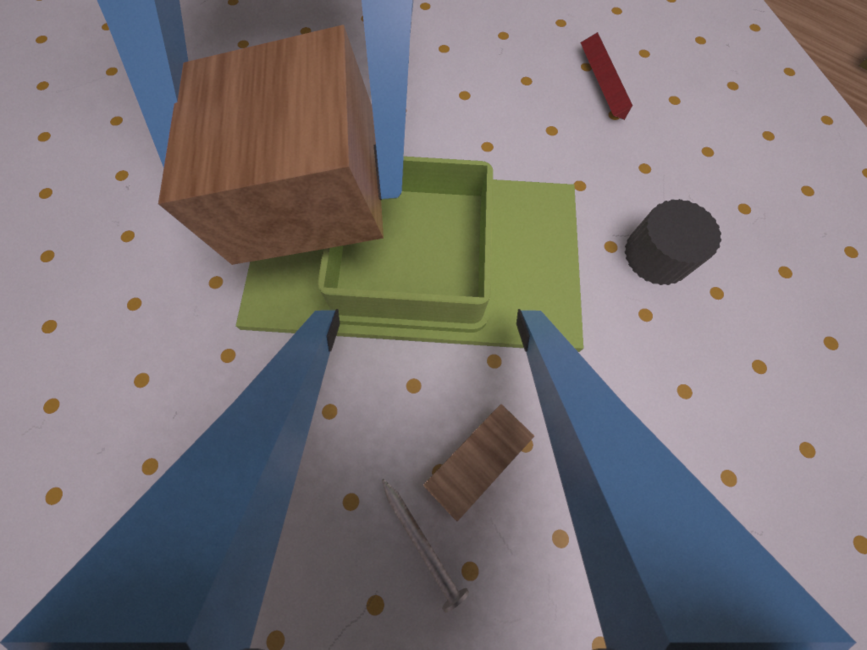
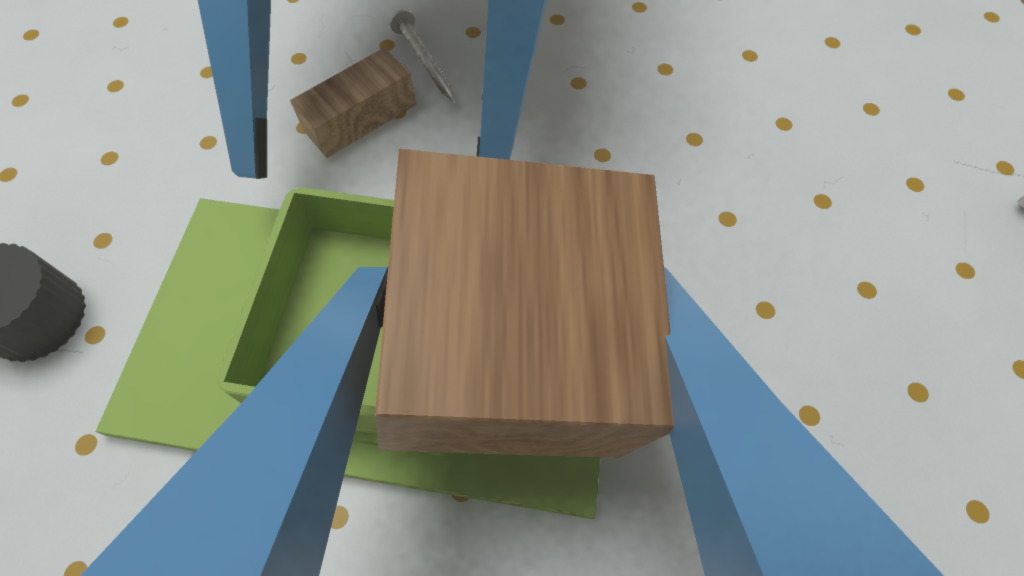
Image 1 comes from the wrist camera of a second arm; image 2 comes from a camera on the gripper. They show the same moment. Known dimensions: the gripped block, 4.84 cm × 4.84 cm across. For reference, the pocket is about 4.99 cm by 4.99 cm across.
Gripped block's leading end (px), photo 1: [307, 188]
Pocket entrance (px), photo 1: [409, 223]
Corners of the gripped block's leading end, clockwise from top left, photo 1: [242, 144], [375, 116], [383, 239], [232, 265]
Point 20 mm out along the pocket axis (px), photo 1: [407, 184]
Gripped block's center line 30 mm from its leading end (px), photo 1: [259, 114]
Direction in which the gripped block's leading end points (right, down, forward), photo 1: [0.16, 0.35, 0.92]
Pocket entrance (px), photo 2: [364, 295]
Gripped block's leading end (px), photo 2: [503, 339]
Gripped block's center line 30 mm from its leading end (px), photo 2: [530, 284]
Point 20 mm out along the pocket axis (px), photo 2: [344, 254]
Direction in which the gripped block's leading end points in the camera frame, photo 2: [-0.17, 0.39, 0.90]
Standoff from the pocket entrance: 0.51 cm
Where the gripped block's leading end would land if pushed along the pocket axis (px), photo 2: [503, 348]
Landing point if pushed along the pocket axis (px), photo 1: [311, 197]
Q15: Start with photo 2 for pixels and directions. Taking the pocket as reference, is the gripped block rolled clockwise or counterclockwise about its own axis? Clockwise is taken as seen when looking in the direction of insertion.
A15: Counterclockwise
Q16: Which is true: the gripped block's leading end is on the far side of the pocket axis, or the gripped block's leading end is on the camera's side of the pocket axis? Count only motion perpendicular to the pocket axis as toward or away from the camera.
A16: Camera's side
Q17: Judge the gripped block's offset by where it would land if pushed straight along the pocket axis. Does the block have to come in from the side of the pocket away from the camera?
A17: No
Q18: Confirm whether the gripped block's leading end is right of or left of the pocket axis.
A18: Right
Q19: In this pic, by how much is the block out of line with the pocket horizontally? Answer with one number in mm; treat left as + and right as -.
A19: -26.7 mm
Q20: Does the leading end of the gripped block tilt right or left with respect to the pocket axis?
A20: Left
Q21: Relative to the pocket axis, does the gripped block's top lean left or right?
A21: Right
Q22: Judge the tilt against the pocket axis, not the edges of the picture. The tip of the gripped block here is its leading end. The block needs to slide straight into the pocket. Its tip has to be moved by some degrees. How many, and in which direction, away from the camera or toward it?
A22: 5.1 degrees, toward the camera.
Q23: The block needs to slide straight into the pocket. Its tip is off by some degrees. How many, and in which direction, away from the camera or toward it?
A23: 5.1 degrees, away from the camera.
